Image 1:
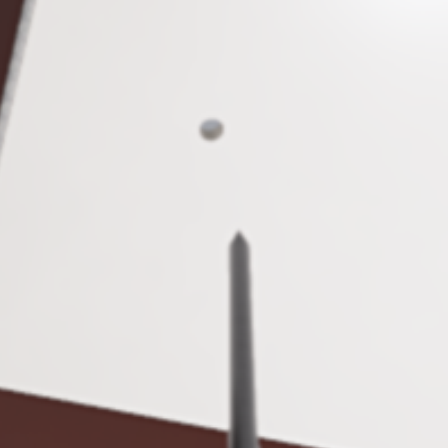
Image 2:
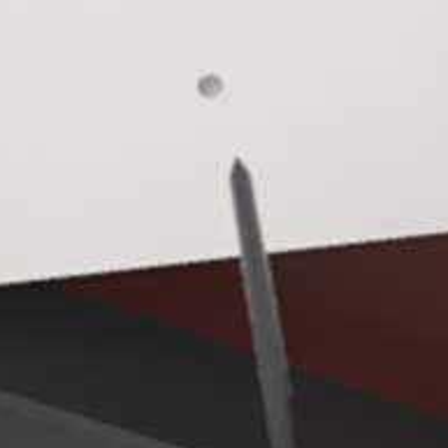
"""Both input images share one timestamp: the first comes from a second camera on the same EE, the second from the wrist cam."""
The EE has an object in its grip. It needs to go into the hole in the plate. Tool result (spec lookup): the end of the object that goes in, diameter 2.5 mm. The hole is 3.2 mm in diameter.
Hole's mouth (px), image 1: (211, 129)
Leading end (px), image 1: (238, 231)
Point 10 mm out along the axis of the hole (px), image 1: (219, 166)
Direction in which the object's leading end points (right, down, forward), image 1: [0.12, -0.50, 0.85]
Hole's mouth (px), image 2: (210, 86)
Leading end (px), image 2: (236, 157)
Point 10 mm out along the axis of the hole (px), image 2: (215, 123)
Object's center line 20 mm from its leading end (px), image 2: (257, 277)
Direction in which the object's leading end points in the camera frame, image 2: [-0.02, -0.60, 0.80]
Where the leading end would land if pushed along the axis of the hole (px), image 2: (223, 73)
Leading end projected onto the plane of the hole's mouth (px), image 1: (218, 144)

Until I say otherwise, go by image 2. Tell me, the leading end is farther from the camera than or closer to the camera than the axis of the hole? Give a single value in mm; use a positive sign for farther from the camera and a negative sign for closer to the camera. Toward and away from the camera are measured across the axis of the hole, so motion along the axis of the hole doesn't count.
-1.5

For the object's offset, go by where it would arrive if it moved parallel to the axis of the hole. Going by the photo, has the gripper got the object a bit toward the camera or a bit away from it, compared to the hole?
A bit toward the camera, 1.5 mm.

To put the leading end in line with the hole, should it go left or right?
Left

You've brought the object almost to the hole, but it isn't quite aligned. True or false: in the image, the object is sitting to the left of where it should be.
False

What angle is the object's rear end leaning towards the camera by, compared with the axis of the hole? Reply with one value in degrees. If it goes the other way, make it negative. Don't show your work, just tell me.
-6

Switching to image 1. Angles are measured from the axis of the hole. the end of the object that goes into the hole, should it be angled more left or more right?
left

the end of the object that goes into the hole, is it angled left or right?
right
